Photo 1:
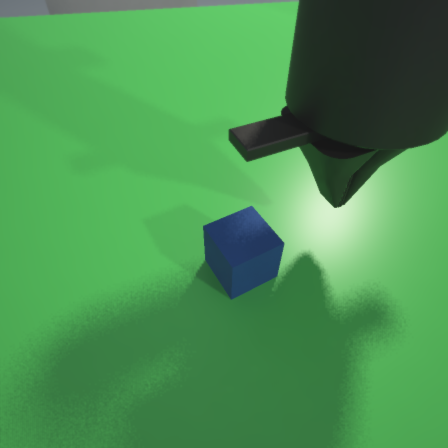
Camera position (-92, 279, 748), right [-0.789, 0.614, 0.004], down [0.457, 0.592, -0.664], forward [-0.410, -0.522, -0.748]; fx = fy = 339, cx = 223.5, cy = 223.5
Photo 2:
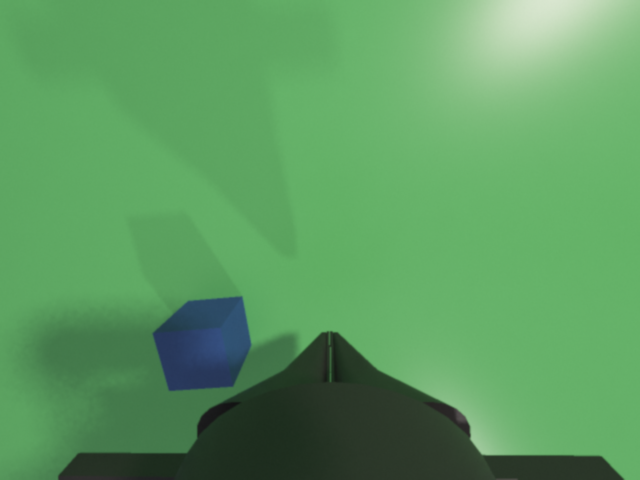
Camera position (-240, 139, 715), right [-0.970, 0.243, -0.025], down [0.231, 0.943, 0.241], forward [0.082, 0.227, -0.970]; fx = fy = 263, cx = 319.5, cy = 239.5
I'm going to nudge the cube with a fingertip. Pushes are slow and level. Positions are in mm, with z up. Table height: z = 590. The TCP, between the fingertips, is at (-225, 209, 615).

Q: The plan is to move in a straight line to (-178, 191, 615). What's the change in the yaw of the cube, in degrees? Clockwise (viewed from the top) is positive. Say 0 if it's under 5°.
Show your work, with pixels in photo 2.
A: The push goes from (329, 344) to (216, 331).
In photo 2, it goes mostly left.
The center of mass is at (208, 339). Projected to the push's height, it's at (198, 354).
The push's line passes above the center of mass.
Pushing left, above the center of mass, turns it counterclockwise.
Answer: -14

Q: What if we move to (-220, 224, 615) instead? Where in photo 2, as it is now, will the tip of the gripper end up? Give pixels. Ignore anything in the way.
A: (328, 374)

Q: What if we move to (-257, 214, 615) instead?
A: (405, 340)
